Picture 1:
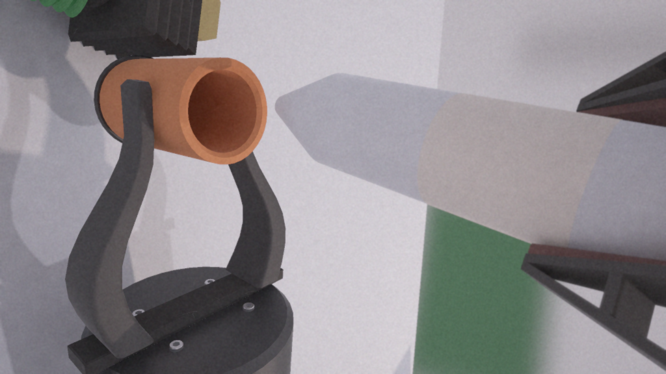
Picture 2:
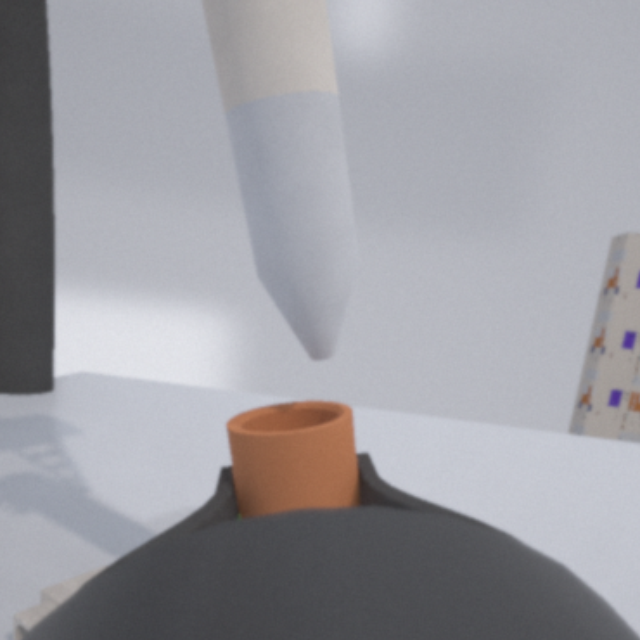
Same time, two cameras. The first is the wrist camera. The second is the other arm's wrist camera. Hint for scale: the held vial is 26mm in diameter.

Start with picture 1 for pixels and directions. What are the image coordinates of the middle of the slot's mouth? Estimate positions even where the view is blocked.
(227, 112)
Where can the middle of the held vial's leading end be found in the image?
(282, 105)
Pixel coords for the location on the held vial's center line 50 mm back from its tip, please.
(416, 142)
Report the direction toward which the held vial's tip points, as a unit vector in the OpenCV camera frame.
[-0.72, -0.30, 0.62]
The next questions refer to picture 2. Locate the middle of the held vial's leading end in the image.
(322, 356)
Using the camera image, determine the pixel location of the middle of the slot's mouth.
(289, 415)
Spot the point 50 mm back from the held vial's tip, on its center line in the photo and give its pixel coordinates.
(288, 150)
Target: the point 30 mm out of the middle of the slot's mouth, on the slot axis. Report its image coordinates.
(276, 302)
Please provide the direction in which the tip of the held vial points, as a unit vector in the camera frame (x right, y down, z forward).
[0.15, 0.92, 0.36]
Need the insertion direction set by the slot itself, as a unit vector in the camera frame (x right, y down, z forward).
[0.09, 0.96, 0.25]
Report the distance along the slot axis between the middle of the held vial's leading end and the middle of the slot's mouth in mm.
14.5 mm
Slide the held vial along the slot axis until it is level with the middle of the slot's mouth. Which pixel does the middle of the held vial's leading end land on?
(327, 409)
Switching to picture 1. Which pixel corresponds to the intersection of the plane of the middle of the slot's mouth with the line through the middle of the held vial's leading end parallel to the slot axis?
(253, 103)
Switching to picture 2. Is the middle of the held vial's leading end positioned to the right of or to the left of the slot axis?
right
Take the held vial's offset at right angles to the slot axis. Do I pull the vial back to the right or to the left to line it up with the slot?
left
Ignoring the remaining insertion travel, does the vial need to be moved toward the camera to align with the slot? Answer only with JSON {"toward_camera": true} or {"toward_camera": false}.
{"toward_camera": true}
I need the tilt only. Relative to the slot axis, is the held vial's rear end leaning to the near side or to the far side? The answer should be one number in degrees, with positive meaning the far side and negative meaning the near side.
-7
